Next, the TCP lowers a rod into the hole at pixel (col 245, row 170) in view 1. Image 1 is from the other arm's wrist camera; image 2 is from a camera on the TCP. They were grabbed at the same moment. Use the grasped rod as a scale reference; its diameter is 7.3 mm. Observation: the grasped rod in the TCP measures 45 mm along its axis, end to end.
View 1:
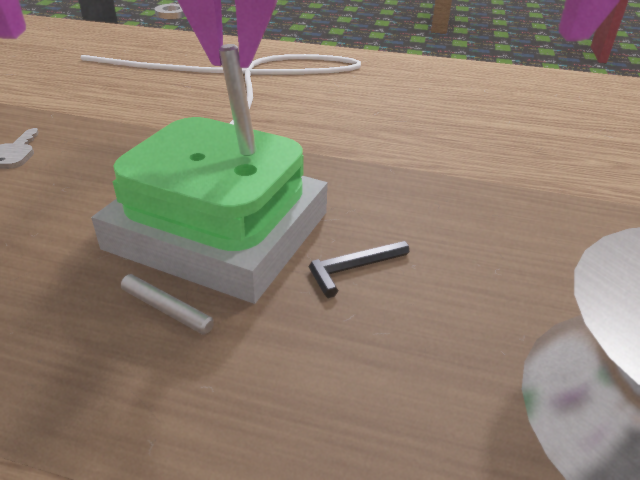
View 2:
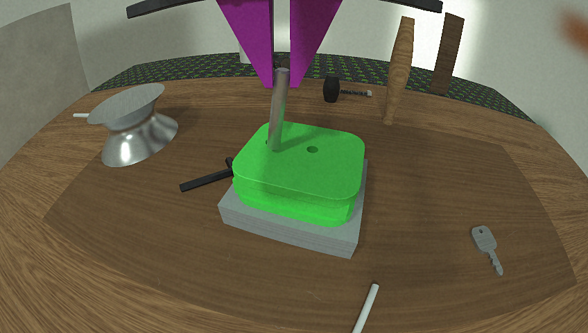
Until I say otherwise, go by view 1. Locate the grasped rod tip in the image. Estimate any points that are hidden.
(248, 153)
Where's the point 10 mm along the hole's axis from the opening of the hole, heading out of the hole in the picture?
(244, 148)
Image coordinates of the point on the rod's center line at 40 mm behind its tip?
(230, 60)
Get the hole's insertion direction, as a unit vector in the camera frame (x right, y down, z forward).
[-0.03, 0.79, 0.62]
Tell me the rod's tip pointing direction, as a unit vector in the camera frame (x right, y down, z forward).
[0.10, 0.82, 0.56]
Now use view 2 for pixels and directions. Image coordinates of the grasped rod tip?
(273, 147)
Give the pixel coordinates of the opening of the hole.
(273, 141)
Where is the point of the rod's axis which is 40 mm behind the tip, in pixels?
(281, 80)
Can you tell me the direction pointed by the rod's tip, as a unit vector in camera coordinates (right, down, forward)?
[-0.15, 0.72, 0.68]
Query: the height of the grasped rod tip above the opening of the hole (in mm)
2.6 mm
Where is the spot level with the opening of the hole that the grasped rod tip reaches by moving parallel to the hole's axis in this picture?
(273, 151)
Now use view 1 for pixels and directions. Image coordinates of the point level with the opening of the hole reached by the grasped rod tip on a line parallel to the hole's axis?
(249, 158)
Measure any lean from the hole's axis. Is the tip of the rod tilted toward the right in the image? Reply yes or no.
yes
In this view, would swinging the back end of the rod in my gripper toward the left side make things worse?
Yes
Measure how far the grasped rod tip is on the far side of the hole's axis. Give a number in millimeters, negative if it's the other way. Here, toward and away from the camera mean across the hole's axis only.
+9.2
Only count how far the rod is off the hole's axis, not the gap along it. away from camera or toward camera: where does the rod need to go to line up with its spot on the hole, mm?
toward camera, 9.2 mm
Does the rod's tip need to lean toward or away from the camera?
It needs to lean away from the camera.
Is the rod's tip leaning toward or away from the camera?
It's leaning toward the camera.
